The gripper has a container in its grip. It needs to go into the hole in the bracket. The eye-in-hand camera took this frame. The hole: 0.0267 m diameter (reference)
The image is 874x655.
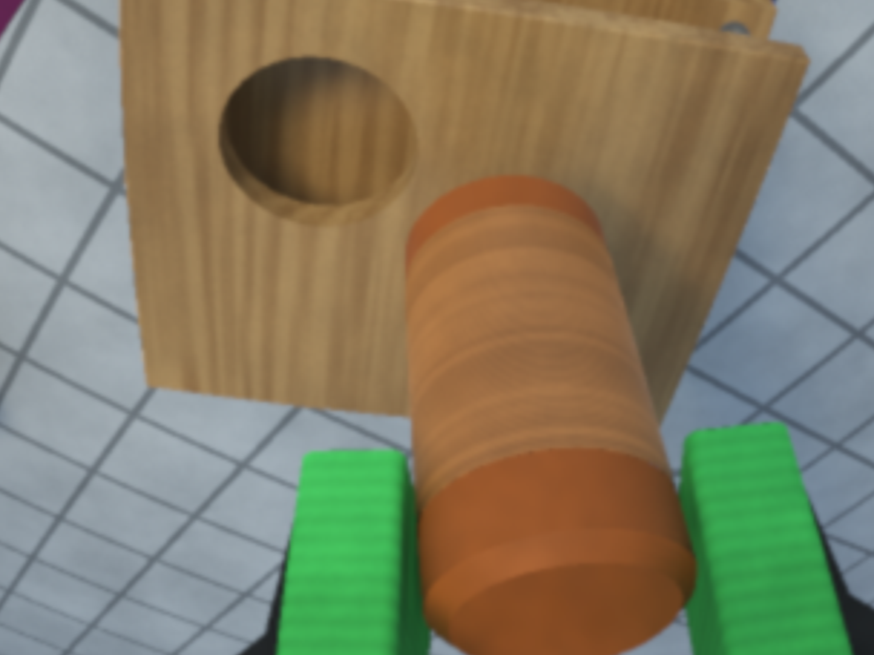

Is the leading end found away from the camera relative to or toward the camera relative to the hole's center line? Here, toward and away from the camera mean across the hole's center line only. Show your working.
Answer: Leading end at [503, 245], hole at [317, 146]
Gap along the axis ≈ 13.1 mm
Pushed straight in, it lands at [499, 183]
Its miss has a component of 24.3 px away from the camera
Scale that way ≈ 6.22 px/mm
Offset = 24.3 / 6.22 = 3.9 mm
=> Away
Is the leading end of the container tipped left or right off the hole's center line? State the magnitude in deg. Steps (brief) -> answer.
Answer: Leading end at [503, 245]
50 mm back along its center line: [565, 612]
If it were straight, that would be at [534, 612]
The difference has a component of 30.8 px right
At about 11.44 px/mm, that's 30.8 / 11.44 = 2.7 mm
Its back end leans asin(2.7 / 50) = 3° that way, so its leading end points left
=> 3° left
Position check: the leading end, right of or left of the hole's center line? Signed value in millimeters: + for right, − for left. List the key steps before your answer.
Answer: Leading end at [503, 245], hole at [317, 146]
Gap along the axis ≈ 13.1 mm
Pushed straight in, it lands at [499, 183]
Its miss has a component of 184.8 px right
Scale that way ≈ 7.56 px/mm
Offset = 184.8 / 7.56 = 24.4 mm
=> 24.4
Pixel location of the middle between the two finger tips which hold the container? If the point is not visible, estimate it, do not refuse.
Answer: [548, 501]
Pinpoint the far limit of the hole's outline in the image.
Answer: [317, 226]
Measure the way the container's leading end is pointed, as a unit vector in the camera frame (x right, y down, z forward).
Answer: [-0.17, -0.57, 0.81]
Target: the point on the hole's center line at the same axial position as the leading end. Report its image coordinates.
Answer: [304, 207]
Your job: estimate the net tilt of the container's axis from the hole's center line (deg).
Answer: 3
